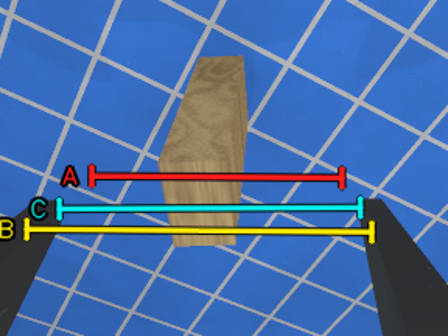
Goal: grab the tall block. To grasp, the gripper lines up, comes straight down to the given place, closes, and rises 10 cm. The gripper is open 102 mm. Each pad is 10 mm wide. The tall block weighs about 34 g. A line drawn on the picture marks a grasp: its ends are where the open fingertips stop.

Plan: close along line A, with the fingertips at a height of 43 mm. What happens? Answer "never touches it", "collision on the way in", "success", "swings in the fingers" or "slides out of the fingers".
success
